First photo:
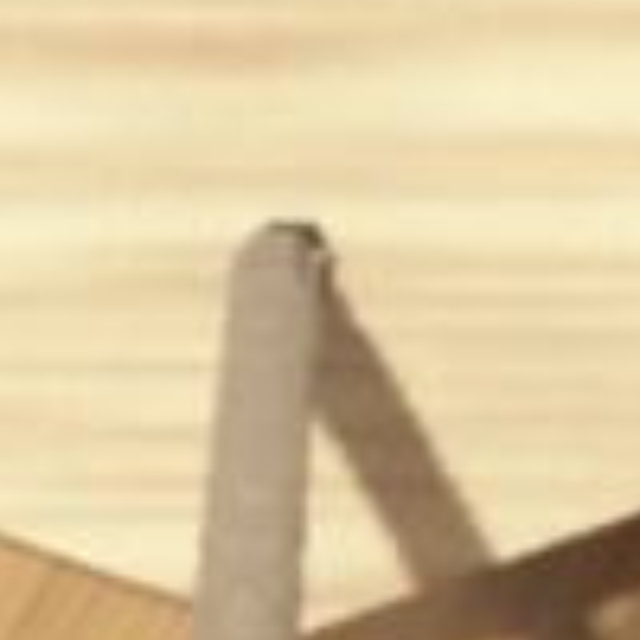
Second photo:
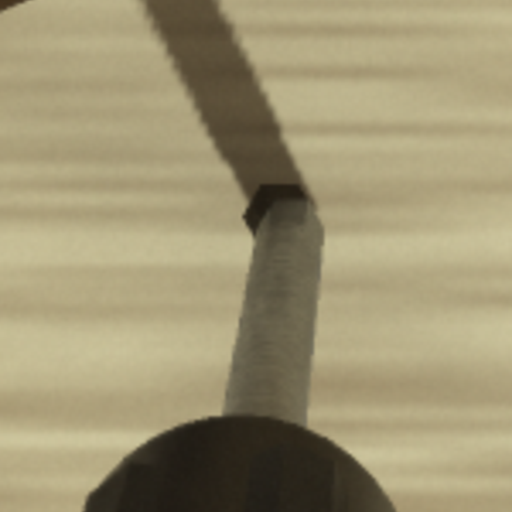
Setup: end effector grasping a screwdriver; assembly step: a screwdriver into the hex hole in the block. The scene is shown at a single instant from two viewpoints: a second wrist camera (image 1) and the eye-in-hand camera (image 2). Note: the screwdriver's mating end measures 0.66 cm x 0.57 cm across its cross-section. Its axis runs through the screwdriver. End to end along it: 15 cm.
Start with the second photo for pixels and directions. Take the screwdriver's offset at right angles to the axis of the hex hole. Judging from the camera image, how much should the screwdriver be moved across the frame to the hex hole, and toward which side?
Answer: 1.3 mm toward the left
